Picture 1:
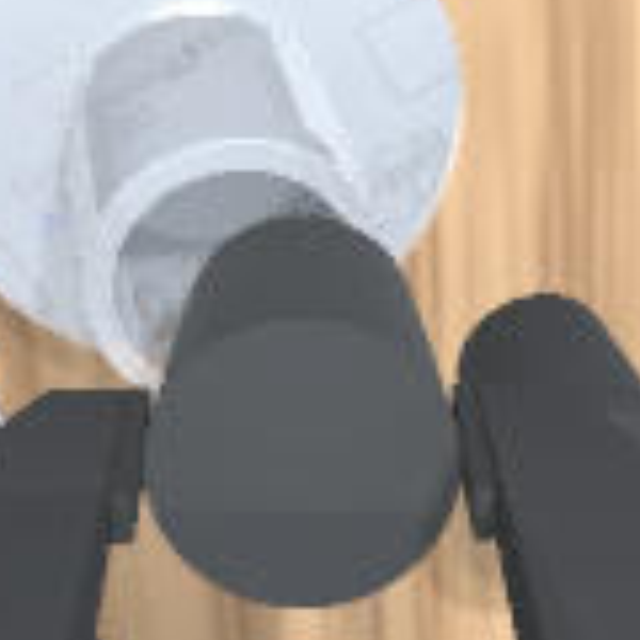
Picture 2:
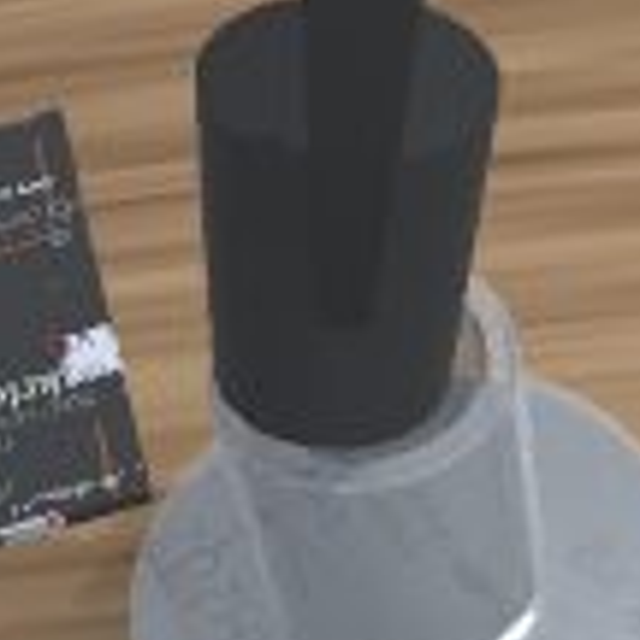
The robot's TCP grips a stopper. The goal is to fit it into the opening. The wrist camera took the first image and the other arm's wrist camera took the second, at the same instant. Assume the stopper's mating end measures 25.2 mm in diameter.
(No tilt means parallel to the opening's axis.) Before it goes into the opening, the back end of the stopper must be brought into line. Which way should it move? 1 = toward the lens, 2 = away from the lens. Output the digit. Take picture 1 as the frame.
2
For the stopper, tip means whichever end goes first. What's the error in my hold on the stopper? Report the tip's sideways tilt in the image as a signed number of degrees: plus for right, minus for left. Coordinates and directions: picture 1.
6°
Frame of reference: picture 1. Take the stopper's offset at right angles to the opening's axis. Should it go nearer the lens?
Yes
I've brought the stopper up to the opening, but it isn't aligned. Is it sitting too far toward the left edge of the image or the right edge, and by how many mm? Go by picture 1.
The right edge, 5 mm
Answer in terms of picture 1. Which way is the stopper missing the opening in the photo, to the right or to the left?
It's missing it to the right.
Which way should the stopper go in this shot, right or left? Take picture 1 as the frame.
It should go left.
